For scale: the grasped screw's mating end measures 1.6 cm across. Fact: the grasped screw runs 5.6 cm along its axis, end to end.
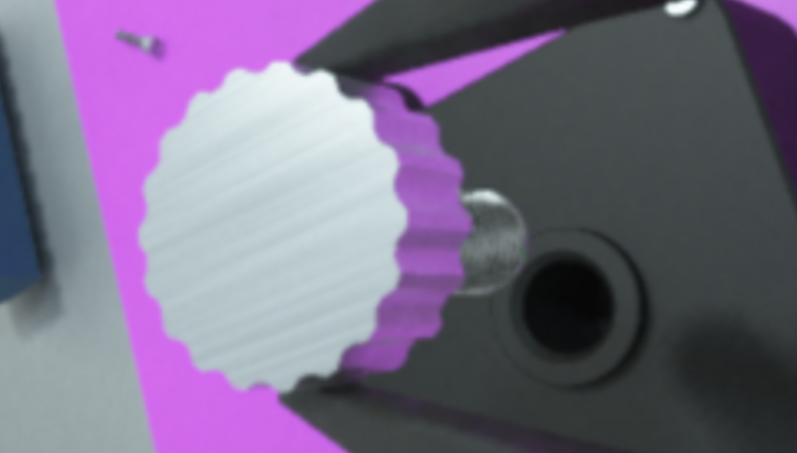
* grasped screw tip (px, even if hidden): [480, 243]
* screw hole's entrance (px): [560, 307]
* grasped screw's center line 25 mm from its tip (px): [396, 237]
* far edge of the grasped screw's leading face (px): [436, 243]
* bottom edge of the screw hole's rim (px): [559, 355]
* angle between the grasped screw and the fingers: 59°
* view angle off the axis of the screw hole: 29°
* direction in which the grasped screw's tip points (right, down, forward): [0.68, 0.00, 0.73]
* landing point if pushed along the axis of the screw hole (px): [608, 250]
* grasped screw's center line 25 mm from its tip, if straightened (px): [377, 237]
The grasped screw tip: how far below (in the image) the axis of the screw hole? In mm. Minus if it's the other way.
-10.3
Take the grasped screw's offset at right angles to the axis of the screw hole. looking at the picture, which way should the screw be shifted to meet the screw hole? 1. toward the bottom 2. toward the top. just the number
1
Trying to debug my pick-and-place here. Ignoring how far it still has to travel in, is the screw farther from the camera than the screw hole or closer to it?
Closer
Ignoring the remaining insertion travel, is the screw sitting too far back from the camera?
No.
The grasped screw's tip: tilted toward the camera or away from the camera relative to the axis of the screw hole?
away
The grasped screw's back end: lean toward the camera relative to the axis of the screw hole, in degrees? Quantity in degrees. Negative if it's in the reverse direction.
+7
